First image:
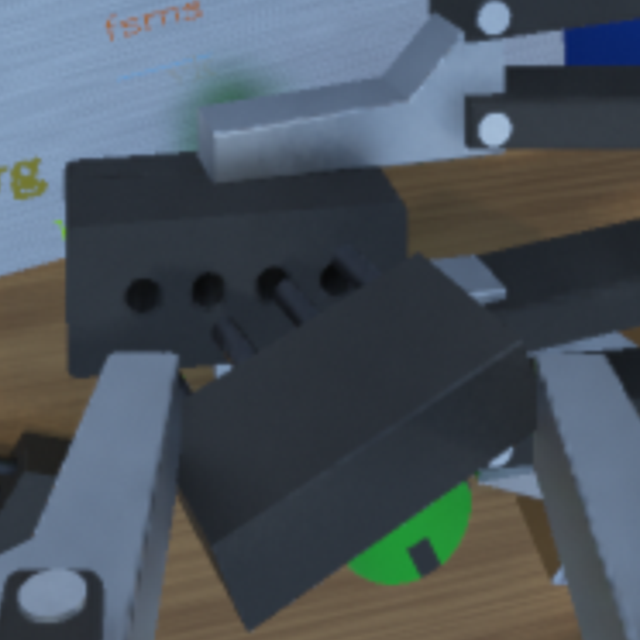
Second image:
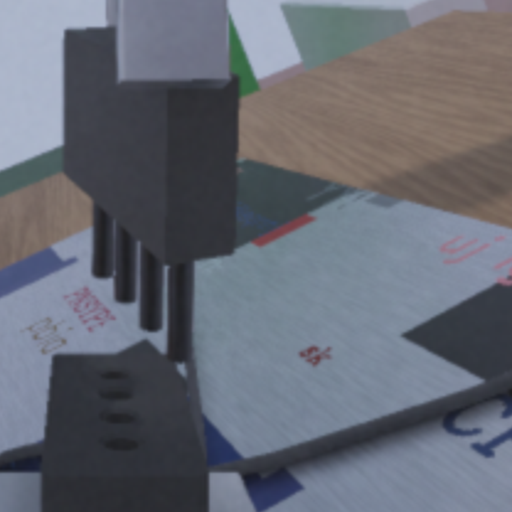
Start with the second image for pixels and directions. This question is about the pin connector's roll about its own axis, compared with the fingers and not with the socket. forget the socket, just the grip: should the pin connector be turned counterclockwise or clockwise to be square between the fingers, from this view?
clockwise
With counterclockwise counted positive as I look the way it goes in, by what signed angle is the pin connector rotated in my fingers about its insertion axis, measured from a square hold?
22°
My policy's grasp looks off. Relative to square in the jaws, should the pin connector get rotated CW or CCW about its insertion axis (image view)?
CW
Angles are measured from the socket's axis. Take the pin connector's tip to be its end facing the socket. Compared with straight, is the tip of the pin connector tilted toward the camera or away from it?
The tip is tilted 12° away from the camera.
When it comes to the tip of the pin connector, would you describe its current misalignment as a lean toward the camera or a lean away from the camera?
Away
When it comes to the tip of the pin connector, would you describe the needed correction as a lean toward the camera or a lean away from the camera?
Toward
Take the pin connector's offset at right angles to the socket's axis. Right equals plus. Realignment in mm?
-3 mm
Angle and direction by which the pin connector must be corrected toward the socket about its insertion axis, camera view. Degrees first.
21° clockwise
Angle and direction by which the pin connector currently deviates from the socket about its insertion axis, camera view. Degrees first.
21° counterclockwise
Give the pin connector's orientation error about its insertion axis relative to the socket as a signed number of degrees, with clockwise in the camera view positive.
-21°
